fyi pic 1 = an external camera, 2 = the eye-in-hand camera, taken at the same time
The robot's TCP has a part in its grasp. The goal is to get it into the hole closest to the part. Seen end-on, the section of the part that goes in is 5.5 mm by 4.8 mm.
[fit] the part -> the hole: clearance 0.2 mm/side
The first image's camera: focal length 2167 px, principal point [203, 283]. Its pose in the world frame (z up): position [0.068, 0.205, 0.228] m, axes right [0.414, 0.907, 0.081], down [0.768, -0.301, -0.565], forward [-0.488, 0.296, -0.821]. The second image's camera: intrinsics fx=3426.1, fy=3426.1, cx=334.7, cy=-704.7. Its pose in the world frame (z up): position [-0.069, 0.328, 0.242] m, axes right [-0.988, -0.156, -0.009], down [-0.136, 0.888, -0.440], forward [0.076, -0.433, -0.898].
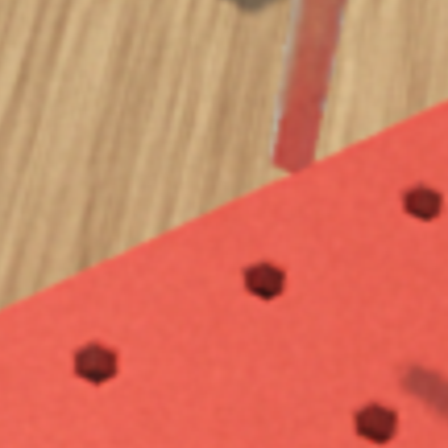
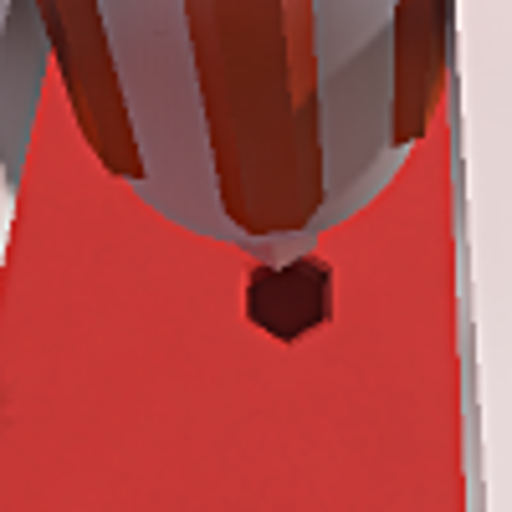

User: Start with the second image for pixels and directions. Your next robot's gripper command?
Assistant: It's lined up and straight, so guide it straight in.
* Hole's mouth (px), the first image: [266, 279]
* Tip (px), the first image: [290, 157]
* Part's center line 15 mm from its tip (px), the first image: [306, 72]
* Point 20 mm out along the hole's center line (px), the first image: [285, 181]
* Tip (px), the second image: [277, 223]
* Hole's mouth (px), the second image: [286, 294]
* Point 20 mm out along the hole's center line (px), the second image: [279, 235]
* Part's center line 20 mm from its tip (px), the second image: [268, 150]
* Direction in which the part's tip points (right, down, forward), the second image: [0.01, 0.44, 0.90]
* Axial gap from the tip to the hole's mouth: 24.3 mm
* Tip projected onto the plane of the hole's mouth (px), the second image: [286, 297]
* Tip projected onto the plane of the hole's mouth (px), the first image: [268, 278]
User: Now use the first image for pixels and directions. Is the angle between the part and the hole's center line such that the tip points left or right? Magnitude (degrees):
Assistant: 0°
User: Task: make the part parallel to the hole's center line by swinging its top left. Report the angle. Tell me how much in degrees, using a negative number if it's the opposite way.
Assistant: 0
